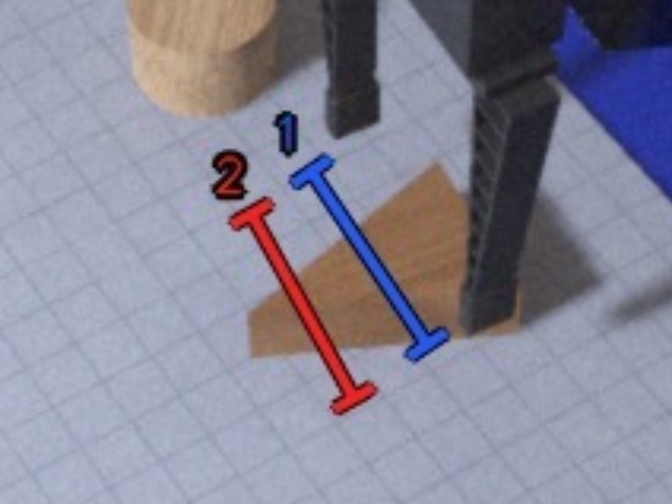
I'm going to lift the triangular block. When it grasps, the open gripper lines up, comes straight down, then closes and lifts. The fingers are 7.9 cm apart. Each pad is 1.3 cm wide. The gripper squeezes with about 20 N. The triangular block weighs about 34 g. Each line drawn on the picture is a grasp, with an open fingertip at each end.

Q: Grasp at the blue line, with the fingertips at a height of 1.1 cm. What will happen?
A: It's held firmly, and lifts cleanly.
